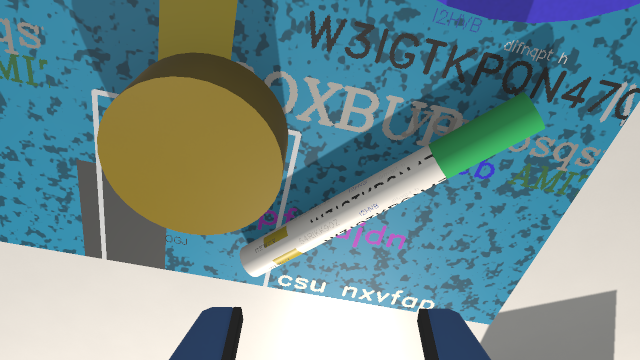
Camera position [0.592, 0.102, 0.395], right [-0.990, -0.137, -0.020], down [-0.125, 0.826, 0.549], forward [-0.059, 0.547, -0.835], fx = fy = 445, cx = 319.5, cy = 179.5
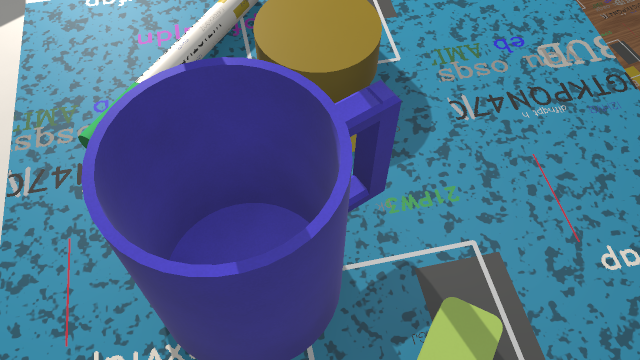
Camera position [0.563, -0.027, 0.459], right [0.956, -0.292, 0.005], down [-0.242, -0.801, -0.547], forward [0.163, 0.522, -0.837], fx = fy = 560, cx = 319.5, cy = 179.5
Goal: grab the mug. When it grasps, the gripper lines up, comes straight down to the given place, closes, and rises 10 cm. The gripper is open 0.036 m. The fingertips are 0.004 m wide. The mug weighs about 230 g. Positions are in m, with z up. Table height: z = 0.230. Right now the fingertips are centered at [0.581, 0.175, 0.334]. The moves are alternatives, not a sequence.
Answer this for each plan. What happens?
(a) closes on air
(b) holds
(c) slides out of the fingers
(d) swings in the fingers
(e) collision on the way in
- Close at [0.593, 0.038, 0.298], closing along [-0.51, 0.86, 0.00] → b
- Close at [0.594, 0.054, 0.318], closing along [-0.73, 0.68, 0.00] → b
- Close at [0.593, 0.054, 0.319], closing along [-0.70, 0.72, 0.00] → b
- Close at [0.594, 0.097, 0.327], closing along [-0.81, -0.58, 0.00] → a
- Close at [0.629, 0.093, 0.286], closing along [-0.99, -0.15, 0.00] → e
